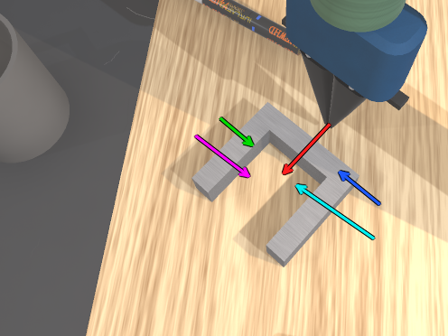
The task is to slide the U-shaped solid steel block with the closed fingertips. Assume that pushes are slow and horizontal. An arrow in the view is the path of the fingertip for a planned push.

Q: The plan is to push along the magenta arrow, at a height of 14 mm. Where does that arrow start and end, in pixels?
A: From (196, 136) to (248, 175)

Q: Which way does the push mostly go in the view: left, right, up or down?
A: right

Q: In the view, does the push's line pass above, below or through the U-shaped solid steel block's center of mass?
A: Below it

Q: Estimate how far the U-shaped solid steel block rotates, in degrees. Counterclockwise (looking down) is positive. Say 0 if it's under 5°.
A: 11
